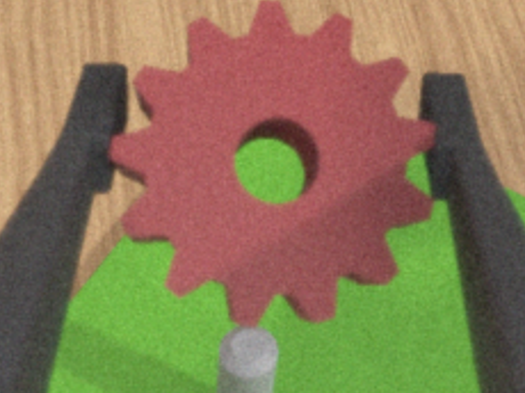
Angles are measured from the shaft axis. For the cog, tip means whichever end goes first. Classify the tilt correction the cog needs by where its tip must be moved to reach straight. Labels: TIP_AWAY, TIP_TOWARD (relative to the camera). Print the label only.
TIP_TOWARD
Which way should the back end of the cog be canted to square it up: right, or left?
It should be canted left.
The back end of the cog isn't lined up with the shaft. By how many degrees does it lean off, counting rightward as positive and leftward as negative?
+3°
